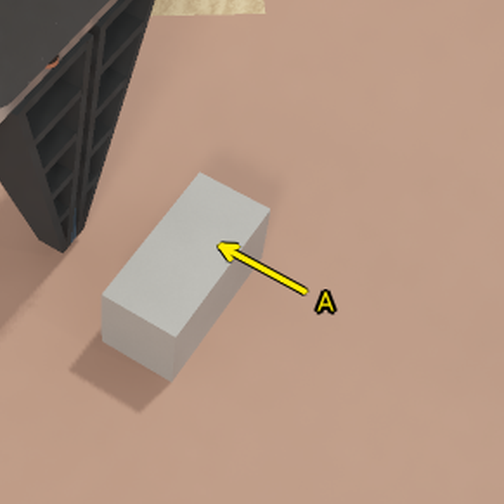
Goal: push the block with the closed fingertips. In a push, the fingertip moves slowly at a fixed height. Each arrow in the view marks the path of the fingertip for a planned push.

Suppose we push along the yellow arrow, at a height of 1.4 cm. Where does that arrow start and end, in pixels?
From (304, 291) to (221, 246)

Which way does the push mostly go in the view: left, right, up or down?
left

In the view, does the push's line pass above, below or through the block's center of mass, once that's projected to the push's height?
Above it

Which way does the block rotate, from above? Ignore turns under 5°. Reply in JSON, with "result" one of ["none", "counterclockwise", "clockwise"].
{"result": "counterclockwise"}
